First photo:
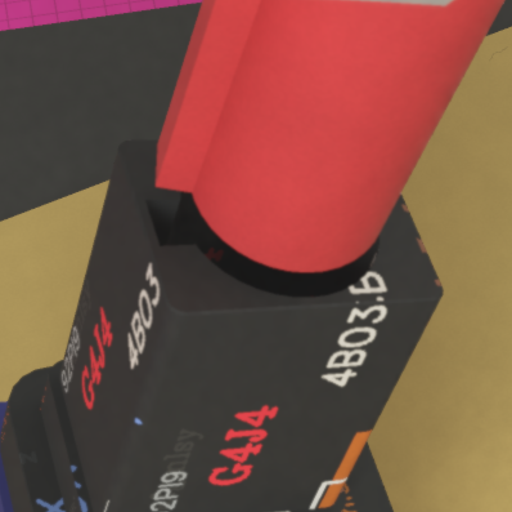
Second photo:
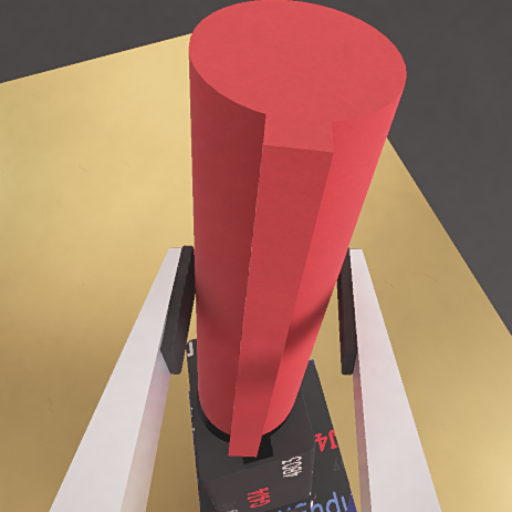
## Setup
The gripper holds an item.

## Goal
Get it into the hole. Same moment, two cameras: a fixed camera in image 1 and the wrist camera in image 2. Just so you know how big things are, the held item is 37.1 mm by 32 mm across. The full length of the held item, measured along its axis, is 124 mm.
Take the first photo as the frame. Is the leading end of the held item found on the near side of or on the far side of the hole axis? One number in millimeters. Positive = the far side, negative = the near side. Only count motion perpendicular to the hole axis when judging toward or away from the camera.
-2
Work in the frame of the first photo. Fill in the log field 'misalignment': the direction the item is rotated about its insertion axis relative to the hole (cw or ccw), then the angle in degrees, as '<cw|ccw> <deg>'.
cw 15
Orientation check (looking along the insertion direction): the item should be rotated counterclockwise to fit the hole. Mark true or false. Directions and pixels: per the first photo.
True
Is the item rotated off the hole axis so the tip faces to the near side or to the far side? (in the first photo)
Far side
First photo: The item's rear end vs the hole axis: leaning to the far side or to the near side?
Near side
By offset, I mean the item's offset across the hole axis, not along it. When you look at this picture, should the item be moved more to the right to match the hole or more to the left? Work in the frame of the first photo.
right
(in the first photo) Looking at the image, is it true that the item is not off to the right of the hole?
Yes
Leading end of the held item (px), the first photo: [288, 187]
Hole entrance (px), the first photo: [281, 218]
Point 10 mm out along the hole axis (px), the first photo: [297, 174]
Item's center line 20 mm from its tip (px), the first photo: [324, 105]
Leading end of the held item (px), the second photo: [248, 384]
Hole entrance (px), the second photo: [246, 391]
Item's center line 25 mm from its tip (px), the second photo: [253, 350]
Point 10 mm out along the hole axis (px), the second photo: [244, 379]
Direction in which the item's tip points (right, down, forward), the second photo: [-0.14, 0.69, 0.71]
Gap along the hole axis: 8 mm
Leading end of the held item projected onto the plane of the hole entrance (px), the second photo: [250, 394]
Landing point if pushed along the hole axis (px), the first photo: [275, 223]
